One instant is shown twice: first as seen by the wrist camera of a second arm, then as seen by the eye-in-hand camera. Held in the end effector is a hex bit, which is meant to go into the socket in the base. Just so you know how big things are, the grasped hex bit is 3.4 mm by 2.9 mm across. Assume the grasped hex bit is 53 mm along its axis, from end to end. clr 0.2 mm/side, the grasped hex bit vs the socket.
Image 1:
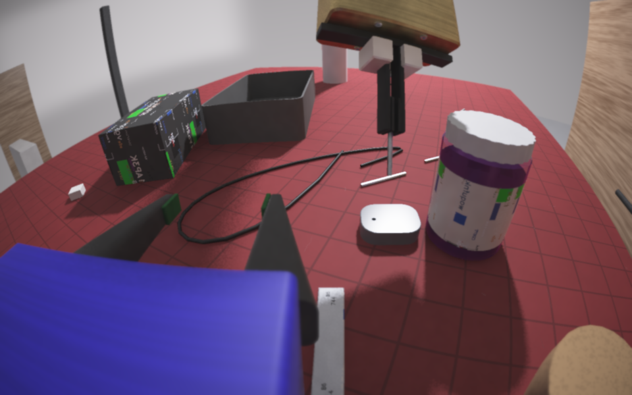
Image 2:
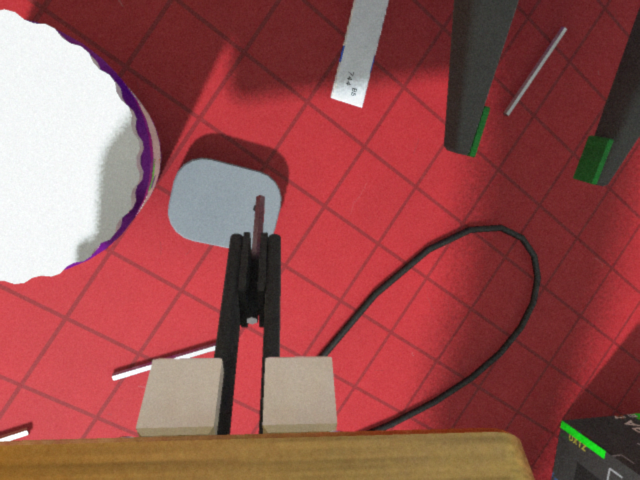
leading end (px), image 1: (389, 176)
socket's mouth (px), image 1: (373, 219)
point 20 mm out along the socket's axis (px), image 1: (375, 196)
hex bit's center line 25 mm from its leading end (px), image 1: (390, 137)
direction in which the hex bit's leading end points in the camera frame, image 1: [-0.05, 1.00, 0.02]
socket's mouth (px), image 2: (257, 208)
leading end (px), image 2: (260, 198)
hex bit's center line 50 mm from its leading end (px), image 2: (252, 312)
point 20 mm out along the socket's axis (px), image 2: (265, 214)
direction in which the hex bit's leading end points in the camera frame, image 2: [-0.06, -0.66, 0.75]
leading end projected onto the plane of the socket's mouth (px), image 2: (245, 189)
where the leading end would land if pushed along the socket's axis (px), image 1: (383, 224)

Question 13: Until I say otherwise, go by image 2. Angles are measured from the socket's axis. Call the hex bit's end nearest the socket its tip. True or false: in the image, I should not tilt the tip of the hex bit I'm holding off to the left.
False

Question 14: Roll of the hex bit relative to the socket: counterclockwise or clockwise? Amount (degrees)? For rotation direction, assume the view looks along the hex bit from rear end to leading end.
Unclear from this view: probably between 7.0° clockwise and 23.0° counterclockwise. I'd look again from closer, or from another side.

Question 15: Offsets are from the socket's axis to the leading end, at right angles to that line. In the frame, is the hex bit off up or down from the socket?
up

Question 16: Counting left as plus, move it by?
-4.7 mm

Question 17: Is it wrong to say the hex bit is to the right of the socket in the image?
Yes

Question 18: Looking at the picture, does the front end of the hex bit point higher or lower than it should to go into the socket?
higher

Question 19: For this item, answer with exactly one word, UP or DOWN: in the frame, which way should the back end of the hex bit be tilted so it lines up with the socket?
UP
